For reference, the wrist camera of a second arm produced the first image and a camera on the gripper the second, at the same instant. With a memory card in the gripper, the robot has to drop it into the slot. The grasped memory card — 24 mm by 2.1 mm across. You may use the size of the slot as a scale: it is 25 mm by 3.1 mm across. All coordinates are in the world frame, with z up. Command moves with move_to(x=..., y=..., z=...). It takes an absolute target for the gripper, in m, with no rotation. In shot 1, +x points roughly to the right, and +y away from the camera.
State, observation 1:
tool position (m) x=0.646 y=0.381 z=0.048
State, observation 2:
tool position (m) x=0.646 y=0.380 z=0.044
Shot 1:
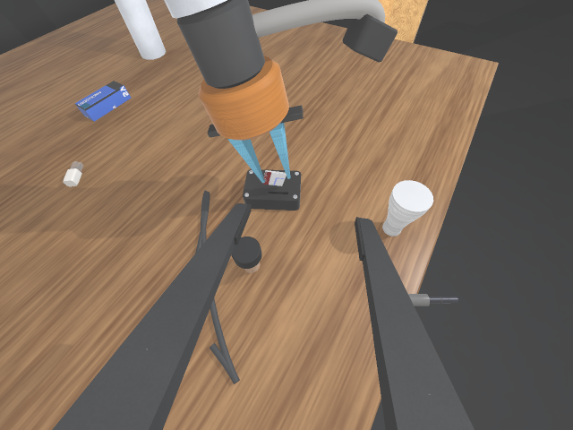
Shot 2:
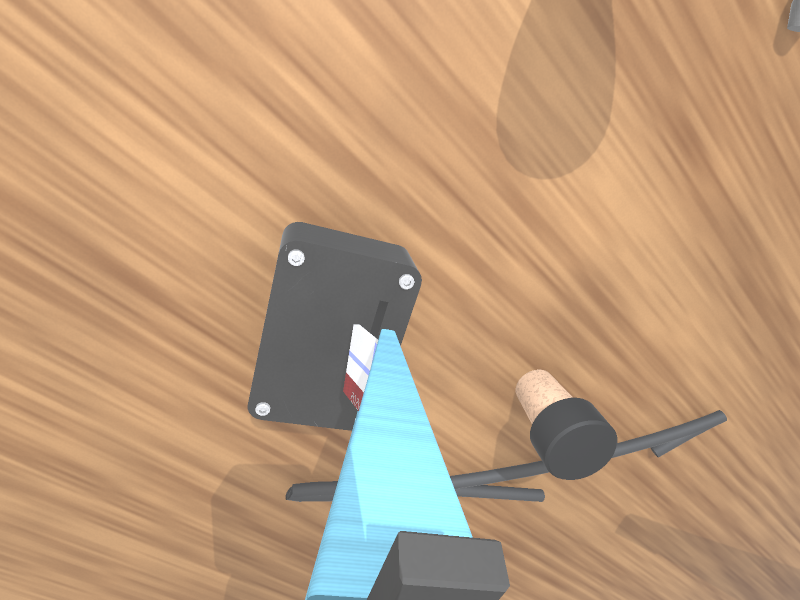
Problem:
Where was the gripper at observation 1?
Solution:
x=0.646 y=0.381 z=0.048
